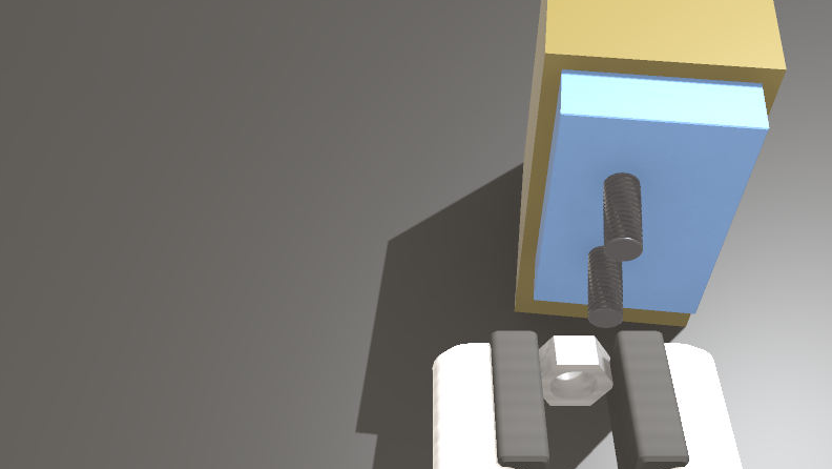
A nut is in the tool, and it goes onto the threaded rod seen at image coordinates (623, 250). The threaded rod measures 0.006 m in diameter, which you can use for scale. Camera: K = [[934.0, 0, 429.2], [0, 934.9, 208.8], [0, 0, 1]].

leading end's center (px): (570, 355)
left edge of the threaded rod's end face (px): (603, 250)
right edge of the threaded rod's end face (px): (643, 250)
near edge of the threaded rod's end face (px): (623, 239)
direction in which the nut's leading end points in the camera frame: [0.00, -0.70, 0.71]
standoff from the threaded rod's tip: 19.1 mm
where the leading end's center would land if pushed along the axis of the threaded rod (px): (571, 245)
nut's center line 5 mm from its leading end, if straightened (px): (569, 387)
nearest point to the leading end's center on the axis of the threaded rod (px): (626, 361)
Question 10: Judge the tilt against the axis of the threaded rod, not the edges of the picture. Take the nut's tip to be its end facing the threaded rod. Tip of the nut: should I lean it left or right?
Right.
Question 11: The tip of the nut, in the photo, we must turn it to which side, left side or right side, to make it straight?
right
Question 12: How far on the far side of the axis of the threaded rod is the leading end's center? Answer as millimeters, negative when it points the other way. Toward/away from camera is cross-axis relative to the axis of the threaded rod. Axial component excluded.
-1.2
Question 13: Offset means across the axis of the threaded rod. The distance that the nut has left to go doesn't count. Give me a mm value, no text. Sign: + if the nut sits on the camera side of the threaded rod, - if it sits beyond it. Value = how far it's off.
1.2
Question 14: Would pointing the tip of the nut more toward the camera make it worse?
No
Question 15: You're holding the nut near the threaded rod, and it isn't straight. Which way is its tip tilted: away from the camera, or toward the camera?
away
